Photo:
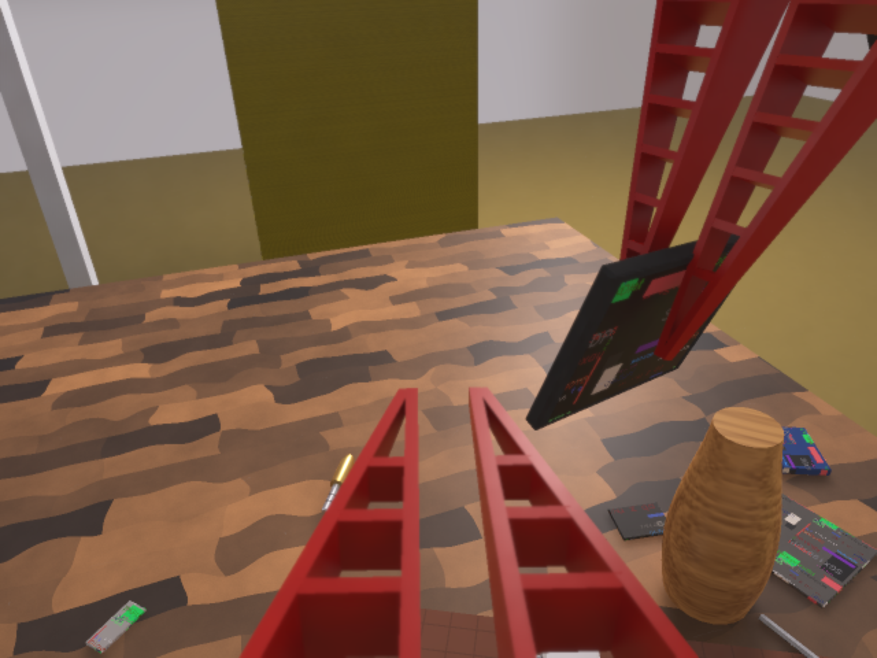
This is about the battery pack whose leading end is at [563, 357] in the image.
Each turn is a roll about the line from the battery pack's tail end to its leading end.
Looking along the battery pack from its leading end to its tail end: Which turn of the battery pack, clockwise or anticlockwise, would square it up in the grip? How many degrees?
Anticlockwise, 19 degrees
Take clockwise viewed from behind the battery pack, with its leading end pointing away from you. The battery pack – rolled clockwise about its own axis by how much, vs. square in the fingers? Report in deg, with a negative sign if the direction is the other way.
-19
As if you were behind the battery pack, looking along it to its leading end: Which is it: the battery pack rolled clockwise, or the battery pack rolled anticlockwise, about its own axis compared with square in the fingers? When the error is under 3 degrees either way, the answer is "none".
Anticlockwise
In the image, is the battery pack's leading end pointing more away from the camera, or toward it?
Toward
